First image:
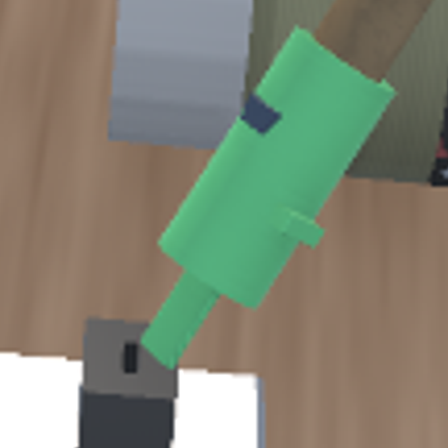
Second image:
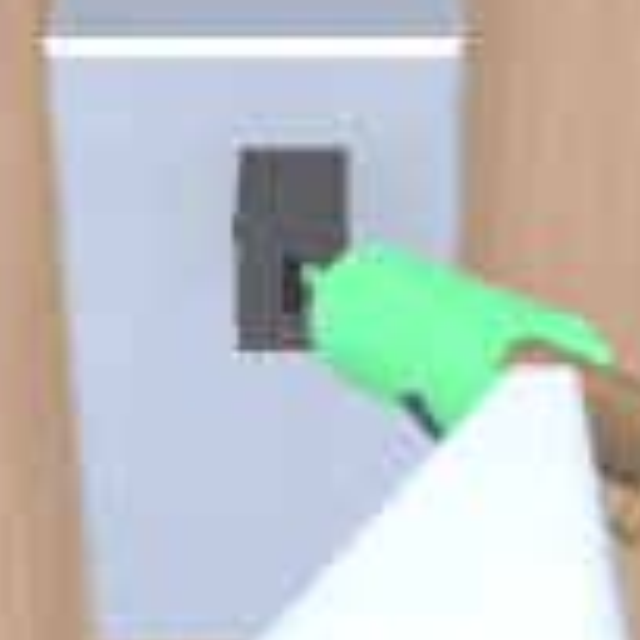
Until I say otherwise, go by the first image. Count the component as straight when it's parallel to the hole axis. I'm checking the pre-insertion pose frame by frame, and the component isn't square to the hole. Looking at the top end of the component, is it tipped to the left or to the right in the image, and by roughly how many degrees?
To the right, about 27°
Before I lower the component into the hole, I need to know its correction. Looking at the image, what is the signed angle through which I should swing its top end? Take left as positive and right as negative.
27°
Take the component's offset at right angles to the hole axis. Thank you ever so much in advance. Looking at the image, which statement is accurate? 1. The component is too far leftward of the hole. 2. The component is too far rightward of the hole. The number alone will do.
2
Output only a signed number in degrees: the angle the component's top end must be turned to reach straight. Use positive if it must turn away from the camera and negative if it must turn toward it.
-22
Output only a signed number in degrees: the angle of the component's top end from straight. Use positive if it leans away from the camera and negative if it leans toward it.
22
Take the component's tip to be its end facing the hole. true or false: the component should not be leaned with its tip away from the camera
false
